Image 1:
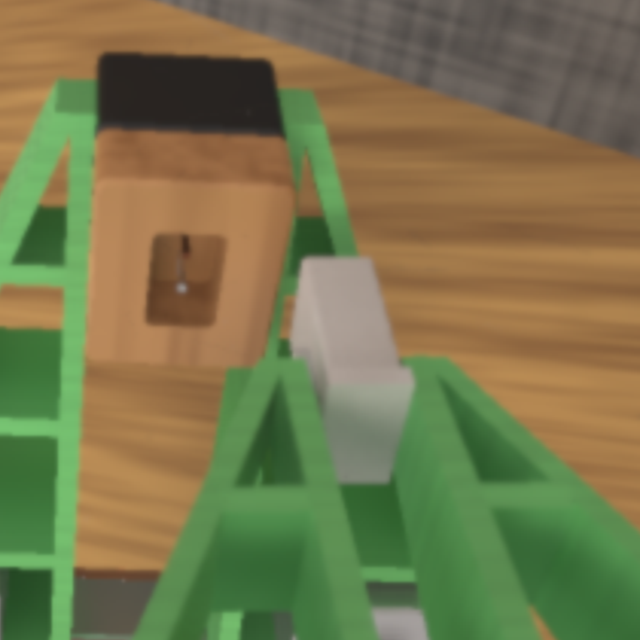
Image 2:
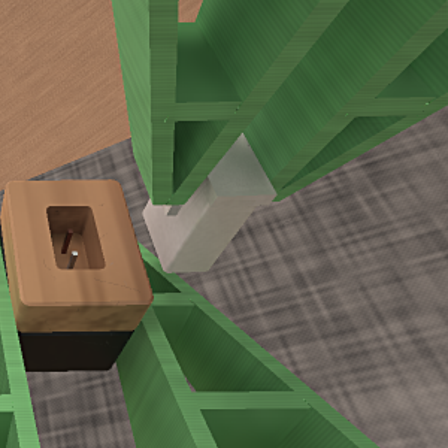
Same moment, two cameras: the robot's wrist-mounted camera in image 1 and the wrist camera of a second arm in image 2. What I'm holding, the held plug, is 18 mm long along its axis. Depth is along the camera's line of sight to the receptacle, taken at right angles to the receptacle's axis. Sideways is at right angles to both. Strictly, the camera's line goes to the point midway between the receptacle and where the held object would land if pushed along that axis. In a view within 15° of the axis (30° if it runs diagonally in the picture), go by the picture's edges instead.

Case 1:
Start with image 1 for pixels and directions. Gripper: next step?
Twist the held plug 3° clockwise, as seen from its tail end. Shift the held plug 13.7 mm left and 4.6 mm towards the camera. Then guide it straight in.
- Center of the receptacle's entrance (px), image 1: (184, 282)
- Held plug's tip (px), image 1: (329, 300)
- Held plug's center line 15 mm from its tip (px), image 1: (354, 411)
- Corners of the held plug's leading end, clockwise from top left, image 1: (302, 255), (372, 254), (354, 341), (288, 342)
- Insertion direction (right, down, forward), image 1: [0.02, -0.70, 0.71]
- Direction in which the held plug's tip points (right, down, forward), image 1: [-0.01, -0.70, 0.71]
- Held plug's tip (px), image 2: (173, 241)
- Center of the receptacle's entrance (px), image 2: (74, 236)
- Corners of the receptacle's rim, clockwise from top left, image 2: (45, 206), (91, 205), (106, 269), (57, 269)
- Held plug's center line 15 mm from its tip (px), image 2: (216, 172)
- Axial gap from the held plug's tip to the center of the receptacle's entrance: 0.2 mm
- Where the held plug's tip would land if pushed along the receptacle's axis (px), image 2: (173, 242)
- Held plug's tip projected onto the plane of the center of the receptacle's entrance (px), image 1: (329, 298)
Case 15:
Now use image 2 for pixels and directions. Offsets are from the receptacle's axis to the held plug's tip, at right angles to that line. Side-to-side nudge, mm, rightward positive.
-13.0 mm
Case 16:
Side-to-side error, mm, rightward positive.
13.0 mm
